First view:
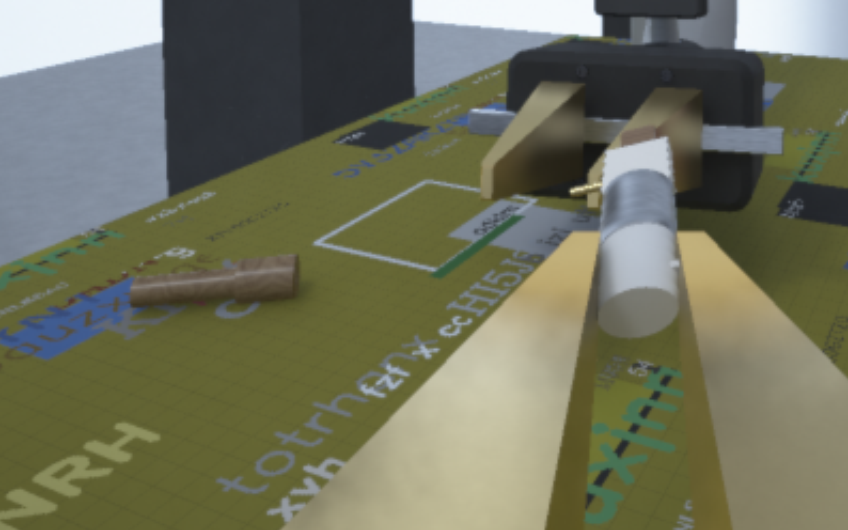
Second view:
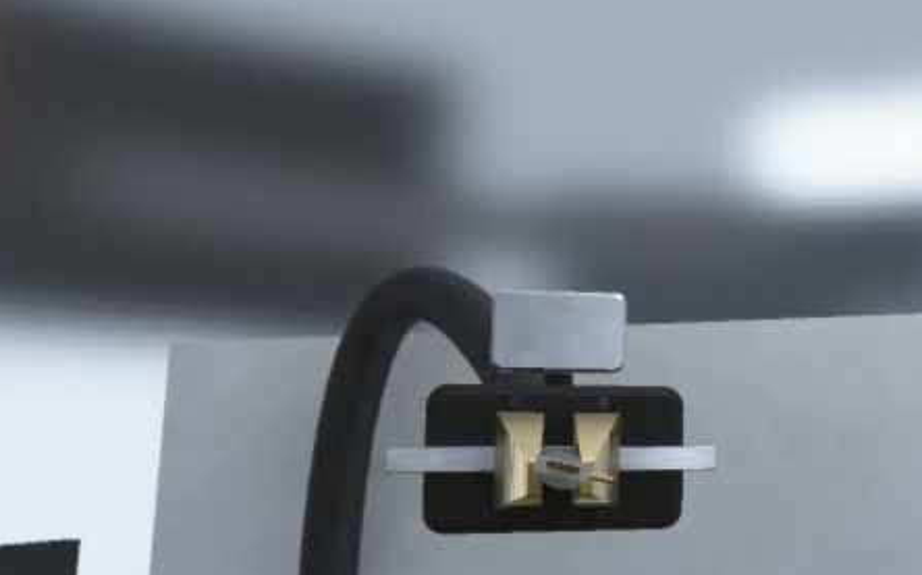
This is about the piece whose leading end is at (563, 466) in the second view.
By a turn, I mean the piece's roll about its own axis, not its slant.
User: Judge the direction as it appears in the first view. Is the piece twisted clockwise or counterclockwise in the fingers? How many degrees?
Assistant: Counterclockwise, 14°
